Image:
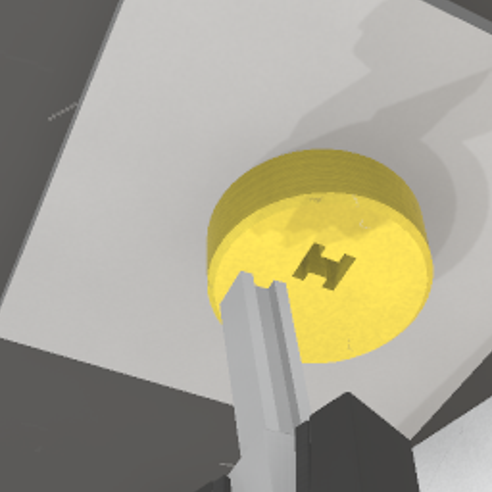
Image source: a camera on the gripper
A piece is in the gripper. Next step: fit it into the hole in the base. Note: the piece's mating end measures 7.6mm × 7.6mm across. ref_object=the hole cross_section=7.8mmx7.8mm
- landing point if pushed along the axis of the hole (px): [250, 247]
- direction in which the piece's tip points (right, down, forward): [-0.14, -0.79, 0.60]
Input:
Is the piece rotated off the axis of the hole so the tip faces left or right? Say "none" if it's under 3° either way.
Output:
left
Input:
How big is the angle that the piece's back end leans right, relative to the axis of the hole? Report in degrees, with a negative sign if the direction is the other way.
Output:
+4.7
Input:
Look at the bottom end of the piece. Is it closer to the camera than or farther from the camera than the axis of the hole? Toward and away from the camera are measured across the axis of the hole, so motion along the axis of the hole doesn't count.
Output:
closer
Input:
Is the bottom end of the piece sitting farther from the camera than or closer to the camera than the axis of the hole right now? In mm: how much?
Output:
closer, 5.5 mm
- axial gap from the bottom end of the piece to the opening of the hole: 11.0 mm
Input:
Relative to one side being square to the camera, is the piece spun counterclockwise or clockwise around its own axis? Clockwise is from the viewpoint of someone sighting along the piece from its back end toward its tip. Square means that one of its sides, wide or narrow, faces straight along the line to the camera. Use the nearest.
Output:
clockwise
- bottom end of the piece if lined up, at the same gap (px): [329, 313]
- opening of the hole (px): [323, 267]
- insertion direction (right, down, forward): [-0.06, -0.76, 0.64]
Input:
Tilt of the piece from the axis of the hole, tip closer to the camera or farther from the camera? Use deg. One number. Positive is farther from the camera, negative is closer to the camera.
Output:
-3.3
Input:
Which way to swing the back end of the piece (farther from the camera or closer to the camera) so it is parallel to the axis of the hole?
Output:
closer
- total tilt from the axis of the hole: 5.8°
